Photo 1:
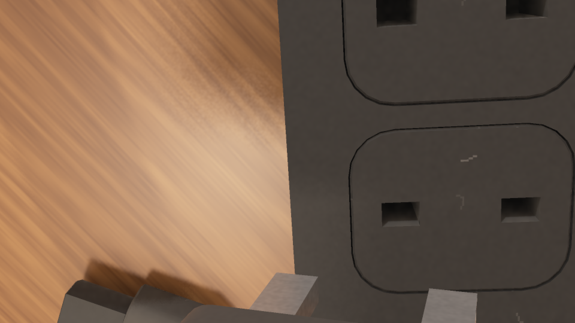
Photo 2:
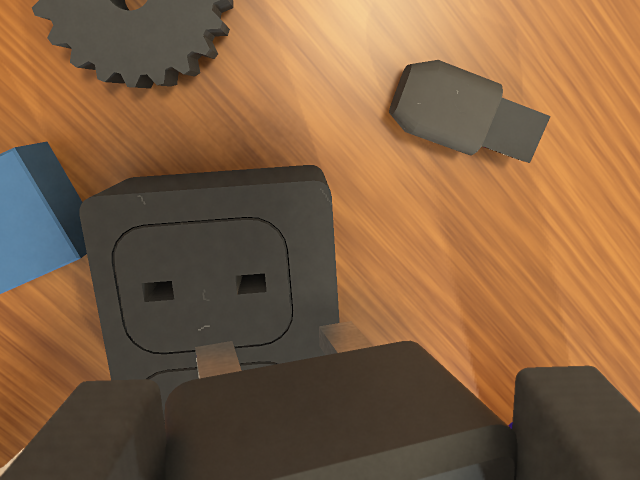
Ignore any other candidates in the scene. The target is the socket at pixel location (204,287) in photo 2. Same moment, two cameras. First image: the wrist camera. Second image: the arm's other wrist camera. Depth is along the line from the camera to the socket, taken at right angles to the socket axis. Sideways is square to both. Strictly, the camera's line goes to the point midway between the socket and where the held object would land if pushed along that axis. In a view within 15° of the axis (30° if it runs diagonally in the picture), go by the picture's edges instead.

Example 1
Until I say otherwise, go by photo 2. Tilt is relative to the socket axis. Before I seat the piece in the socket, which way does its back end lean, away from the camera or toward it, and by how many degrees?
Toward the camera, by 5 degrees.

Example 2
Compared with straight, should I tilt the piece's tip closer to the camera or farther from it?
Closer to the camera.

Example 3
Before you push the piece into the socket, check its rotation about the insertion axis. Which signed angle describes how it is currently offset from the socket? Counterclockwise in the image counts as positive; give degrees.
-2°

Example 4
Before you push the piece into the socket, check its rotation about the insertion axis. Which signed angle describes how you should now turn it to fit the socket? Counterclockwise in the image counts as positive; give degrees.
+2°

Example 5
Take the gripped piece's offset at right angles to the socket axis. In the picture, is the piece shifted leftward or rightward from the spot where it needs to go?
It's shifted rightward.

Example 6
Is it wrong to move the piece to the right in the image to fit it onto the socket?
Yes

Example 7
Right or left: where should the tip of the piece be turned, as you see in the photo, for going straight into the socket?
right

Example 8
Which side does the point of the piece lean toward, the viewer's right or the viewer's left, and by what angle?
The viewer's left, 13°

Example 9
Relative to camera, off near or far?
Near

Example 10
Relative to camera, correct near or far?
Far
